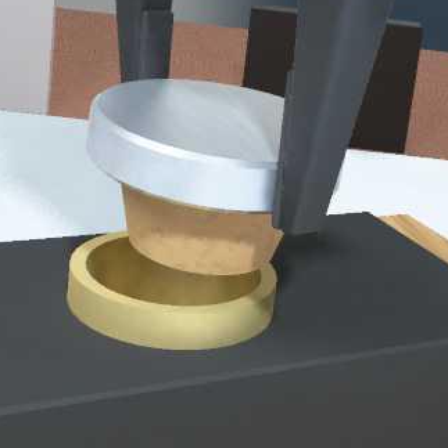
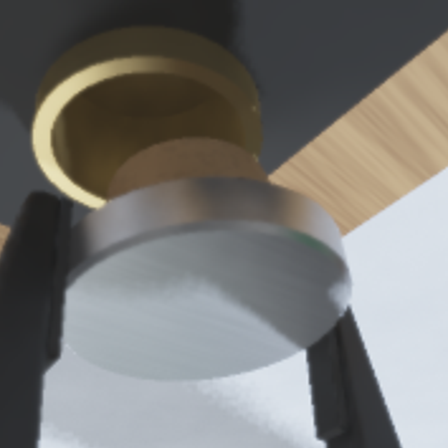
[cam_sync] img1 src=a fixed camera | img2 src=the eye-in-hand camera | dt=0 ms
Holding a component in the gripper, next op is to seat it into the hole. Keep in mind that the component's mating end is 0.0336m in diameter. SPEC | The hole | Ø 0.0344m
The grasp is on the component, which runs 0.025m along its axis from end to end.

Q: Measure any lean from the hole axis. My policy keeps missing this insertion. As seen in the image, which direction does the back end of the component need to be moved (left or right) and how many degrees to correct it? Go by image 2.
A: Left, 3 degrees
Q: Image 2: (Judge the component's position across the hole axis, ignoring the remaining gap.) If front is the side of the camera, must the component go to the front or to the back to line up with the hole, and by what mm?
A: To the front, 3 mm.
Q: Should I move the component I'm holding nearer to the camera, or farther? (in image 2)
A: I should move it nearer.
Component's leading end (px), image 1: (200, 242)
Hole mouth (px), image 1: (174, 267)
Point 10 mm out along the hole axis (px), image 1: (179, 219)
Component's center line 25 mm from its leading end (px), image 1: (221, 117)
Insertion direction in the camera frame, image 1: [-0.11, 0.96, 0.26]
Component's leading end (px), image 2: (187, 192)
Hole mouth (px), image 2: (148, 146)
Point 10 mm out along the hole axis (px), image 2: (148, 190)
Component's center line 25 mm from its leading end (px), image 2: (202, 316)
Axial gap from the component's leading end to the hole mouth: 8 mm
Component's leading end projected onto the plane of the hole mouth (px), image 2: (185, 158)
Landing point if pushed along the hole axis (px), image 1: (196, 281)
